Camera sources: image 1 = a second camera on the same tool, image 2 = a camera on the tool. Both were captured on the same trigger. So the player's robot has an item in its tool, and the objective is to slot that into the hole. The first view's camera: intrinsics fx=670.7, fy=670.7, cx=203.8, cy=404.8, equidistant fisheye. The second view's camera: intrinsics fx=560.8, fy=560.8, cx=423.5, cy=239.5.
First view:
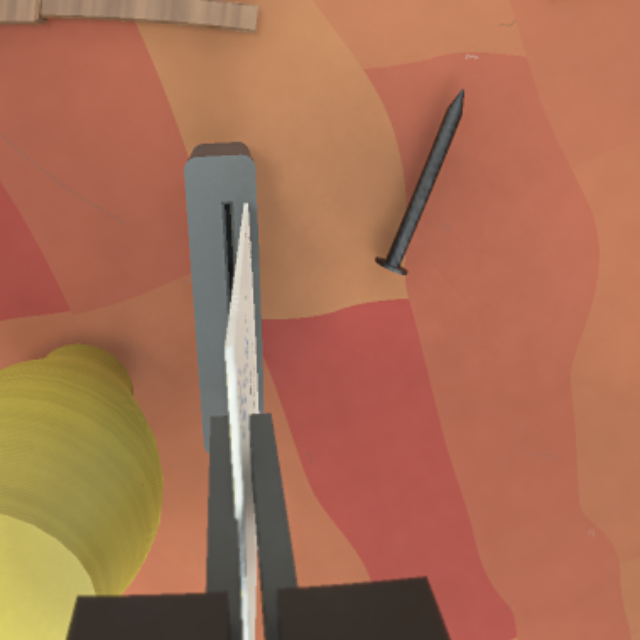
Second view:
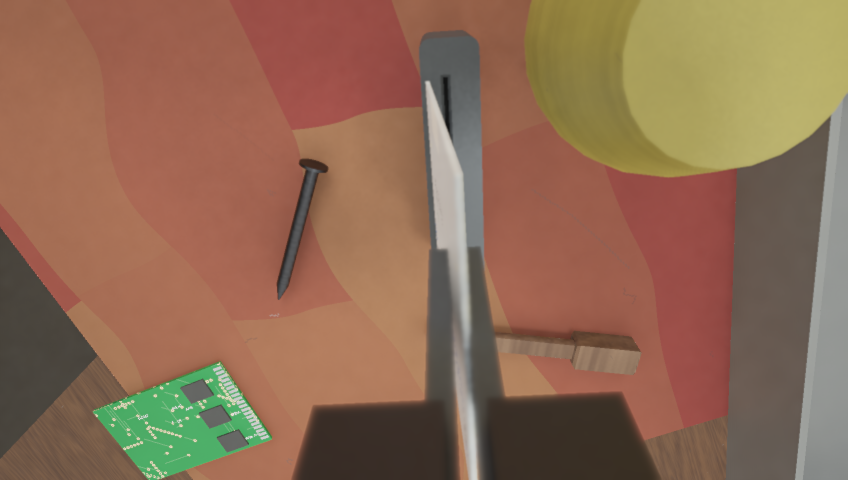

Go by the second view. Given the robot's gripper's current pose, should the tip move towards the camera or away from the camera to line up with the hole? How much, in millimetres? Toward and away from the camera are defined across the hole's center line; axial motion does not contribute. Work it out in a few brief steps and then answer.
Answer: The second view: tip at [434, 180], hole at [449, 177]
The first view: tip at [252, 318], hole at [233, 318]
Let g be the gap along the axis, d the offset away from the second view's camera, and s the offset to the right in the second view
s ≈ -4.4 mm
In the second view it looks 0.4 mm out along the axis: 0.28 g + 0.96 d + 0.05 s = 0.4
In the first view it looks -0.1 mm out along the axis: 0.33 g - 0.94 d + 0.04 s = -0.1
Solving: g = 1.1 mm, d = 0.3 mm
Answer: 0.3 mm towards
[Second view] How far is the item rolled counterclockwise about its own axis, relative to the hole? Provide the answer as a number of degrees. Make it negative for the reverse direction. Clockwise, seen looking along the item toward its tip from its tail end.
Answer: 1
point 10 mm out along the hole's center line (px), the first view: [233, 334]
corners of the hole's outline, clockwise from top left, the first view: [224, 209], [230, 208], [240, 417], [235, 417]
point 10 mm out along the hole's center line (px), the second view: [451, 188]
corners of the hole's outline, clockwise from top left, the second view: [443, 81], [447, 81], [455, 261], [451, 261]
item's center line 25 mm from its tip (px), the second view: [439, 211]
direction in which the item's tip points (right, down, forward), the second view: [-0.04, -0.39, 0.92]
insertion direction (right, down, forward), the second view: [0.01, -0.39, 0.92]
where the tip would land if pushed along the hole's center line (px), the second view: [434, 179]
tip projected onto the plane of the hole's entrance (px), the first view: [252, 316]
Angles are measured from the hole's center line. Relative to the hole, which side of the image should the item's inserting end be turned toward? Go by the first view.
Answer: Left
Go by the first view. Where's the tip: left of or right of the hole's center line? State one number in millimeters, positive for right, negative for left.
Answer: 4.4
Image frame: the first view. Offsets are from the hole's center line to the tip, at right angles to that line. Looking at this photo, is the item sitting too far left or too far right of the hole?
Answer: It's sitting too far right.
